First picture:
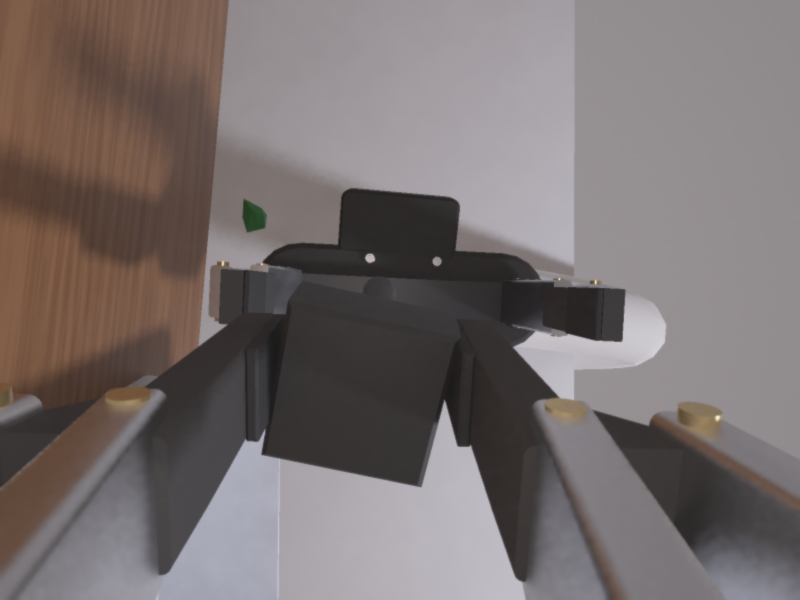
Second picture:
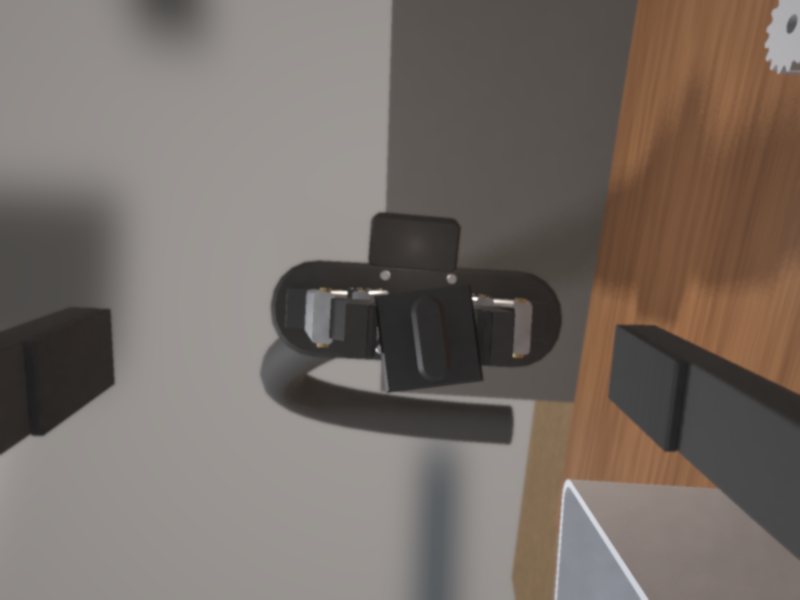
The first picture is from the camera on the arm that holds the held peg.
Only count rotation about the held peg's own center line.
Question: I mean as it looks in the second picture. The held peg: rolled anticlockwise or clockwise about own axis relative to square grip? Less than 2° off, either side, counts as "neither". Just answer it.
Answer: Anticlockwise
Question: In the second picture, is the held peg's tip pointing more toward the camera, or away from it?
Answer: Toward
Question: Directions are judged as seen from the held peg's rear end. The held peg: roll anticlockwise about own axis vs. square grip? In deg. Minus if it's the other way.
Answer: -10
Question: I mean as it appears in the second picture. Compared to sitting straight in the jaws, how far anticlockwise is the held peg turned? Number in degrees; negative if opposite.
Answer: +10
